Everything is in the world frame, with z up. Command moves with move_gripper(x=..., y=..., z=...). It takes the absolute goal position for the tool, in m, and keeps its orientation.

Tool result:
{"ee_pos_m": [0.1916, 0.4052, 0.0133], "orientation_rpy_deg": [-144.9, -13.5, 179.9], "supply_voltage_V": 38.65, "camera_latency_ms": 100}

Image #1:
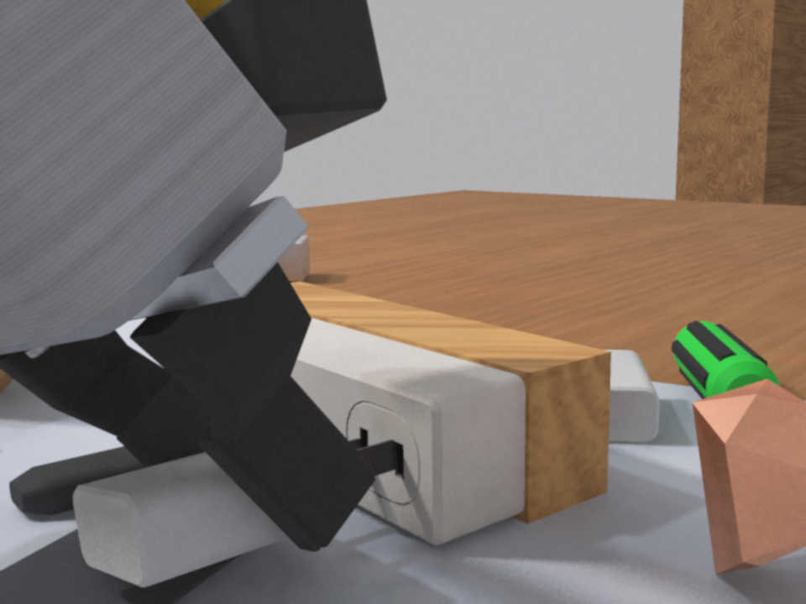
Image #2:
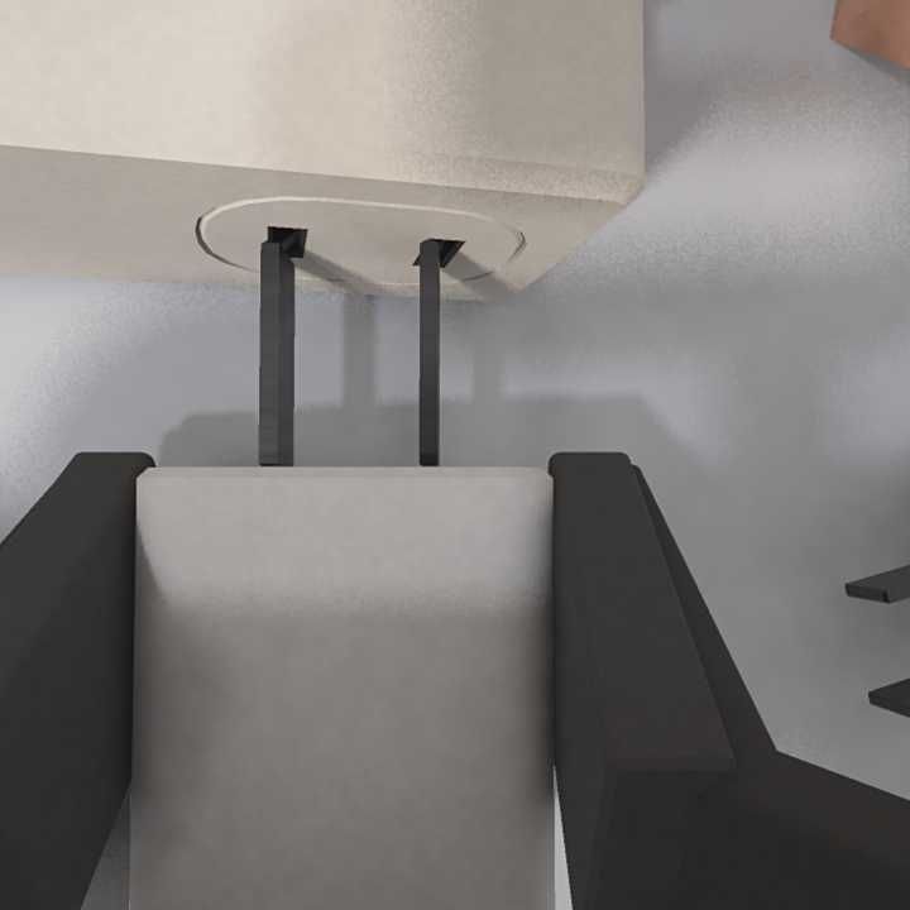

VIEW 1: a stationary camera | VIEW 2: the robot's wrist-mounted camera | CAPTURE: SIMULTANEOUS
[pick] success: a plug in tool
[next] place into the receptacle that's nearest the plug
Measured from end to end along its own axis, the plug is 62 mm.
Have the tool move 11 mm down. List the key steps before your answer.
Now at [0.1916, 0.4052, 0.0133]
Move by [0.0000, 0.0000, -0.0110]
x: 0.1916 + 0.0000 = 0.1916
y: 0.4052 + 0.0000 = 0.4052
z: 0.0133 - 0.0110 = 0.0023
Answer: move_gripper(x=0.1916, y=0.4052, z=0.0023)
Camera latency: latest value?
100 ms
